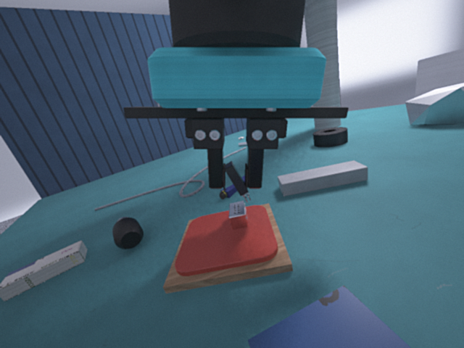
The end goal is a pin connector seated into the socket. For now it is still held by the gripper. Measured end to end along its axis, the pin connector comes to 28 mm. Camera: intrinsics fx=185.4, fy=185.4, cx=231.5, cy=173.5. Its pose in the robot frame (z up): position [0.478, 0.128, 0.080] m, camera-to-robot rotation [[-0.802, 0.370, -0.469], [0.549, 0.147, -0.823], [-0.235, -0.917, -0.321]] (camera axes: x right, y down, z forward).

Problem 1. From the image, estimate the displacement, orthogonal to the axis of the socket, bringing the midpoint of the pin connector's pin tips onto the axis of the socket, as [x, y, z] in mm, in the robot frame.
[10.8, 0.0, 0.0]
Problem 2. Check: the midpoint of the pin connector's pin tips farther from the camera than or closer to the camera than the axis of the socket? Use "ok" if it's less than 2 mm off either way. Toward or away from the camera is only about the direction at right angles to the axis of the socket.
farther
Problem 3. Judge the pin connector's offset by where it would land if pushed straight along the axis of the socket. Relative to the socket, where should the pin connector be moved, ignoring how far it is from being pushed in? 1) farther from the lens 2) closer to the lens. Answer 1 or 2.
2
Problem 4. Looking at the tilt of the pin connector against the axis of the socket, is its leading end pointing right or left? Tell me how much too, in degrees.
right, 16°
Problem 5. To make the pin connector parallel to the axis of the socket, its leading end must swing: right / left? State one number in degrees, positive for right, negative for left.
-16
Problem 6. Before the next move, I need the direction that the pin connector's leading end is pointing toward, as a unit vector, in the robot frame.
[-0.21, 0.19, -0.96]
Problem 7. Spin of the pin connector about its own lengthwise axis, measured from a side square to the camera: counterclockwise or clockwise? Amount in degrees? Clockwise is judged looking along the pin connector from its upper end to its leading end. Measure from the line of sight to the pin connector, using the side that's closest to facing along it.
Hard to tell from this view: probably between 27° clockwise and 2° counterclockwise. I'd look again from closer, or from another side.
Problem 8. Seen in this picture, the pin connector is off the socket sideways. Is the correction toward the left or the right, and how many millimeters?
Toward the left, 9 mm
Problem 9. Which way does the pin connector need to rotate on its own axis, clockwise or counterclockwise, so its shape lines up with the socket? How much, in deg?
Hard to tell from this view: probably between 14° clockwise and 15° counterclockwise. A closer look or another angle would help.
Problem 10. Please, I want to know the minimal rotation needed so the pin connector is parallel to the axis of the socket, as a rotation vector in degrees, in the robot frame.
[-11, -12, 0]
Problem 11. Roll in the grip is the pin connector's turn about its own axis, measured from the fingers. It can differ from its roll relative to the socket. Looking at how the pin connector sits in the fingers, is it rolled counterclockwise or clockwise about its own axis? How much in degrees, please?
Can't tell exactly from this view: somewhere between 13° clockwise and 16° counterclockwise. A closer look or another angle would help.
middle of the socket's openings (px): (236, 208)
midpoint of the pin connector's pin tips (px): (248, 197)
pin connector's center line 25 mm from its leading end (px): (230, 168)
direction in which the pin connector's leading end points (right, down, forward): [0.50, 0.83, 0.25]
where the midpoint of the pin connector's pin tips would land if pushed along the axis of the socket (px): (248, 201)
